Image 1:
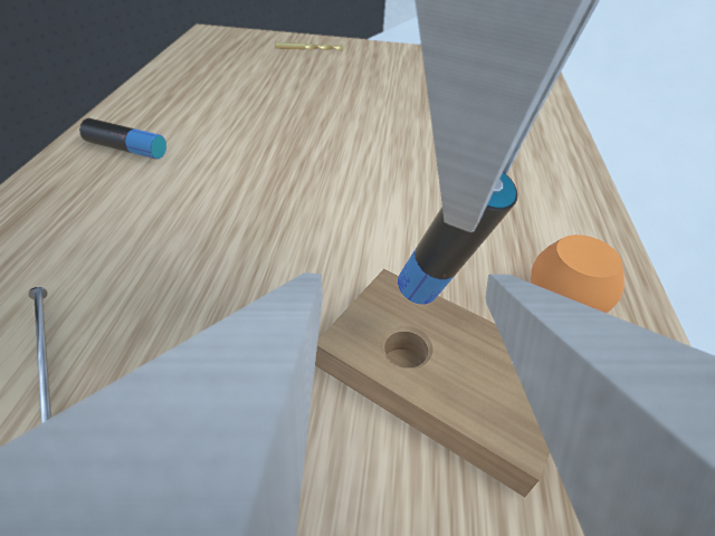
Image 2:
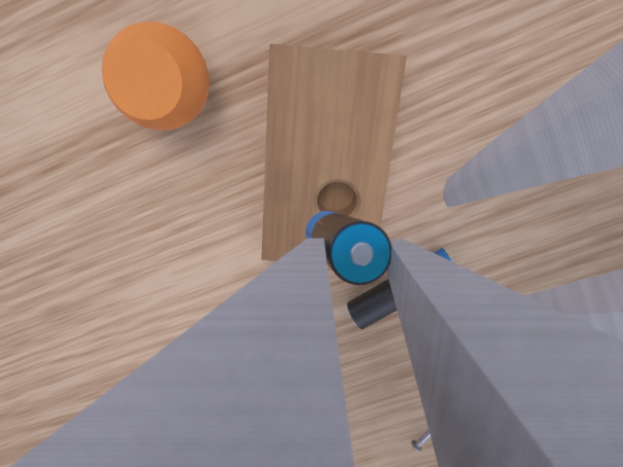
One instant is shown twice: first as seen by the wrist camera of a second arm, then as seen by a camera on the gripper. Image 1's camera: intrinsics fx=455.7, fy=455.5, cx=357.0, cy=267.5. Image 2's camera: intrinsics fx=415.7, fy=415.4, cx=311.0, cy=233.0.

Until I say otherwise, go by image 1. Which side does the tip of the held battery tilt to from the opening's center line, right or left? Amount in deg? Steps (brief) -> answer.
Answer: Tip at (418, 285)
30 mm back along its center line: (455, 233)
If it were straight, that would be at (432, 212)
The difference has a component of 26.9 px right
At about 3.66 px/mm, that's 26.9 / 3.66 = 7.3 mm
Its tail end leans asin(7.3 / 30) = 14° that way, so its tip points left
=> 14° left
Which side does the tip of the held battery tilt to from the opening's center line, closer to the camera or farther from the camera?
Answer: farther
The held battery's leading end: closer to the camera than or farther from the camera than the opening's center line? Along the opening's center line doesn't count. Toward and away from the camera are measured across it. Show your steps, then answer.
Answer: Image 1: tip at (418, 285), opening at (406, 346)
Image 2: tip at (326, 231), opening at (337, 202)
Let g be the gap along the axis, d the offset away from image 1's camera, and s the offset to the right in image 1
s ≈ -0.3 mm
In image 1 it looks 20.2 mm out along the axis: 0.59 g + 0.8 d = 20.2
In image 2 it looks -5.4 mm across the axis (right is positive): -1.0 d - 0.07 s = -5.4
Solving: g = 26.9 mm, d = 5.4 mm
=> farther
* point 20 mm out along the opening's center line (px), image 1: (413, 310)
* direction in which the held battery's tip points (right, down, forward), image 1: [-0.23, 0.50, 0.83]
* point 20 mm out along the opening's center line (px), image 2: (340, 220)
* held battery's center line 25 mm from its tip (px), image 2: (340, 240)
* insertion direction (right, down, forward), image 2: [0.00, -0.38, 0.92]
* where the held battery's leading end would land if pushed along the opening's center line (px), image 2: (324, 206)
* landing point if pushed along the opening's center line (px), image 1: (408, 334)
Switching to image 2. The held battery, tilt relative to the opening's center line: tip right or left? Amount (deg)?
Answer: 9° left
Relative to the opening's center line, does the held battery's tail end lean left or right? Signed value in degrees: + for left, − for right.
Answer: -9
